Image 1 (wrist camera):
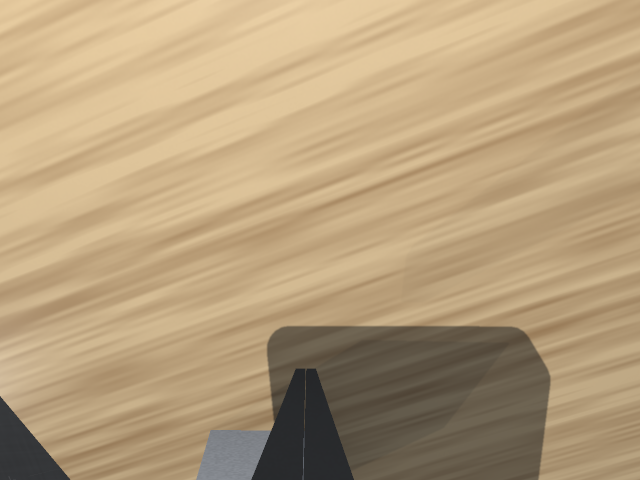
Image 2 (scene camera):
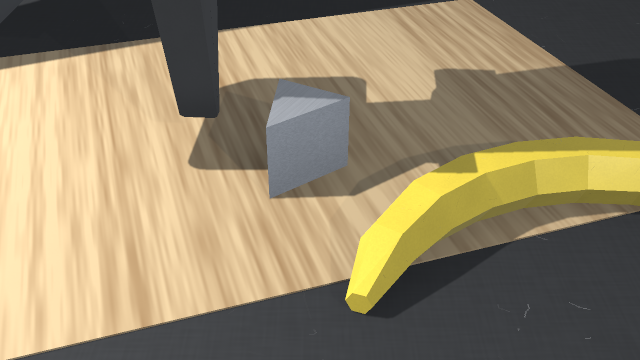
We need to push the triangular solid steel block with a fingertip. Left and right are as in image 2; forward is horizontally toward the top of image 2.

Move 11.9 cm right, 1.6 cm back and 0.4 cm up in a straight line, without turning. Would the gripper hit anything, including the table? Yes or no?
Yes
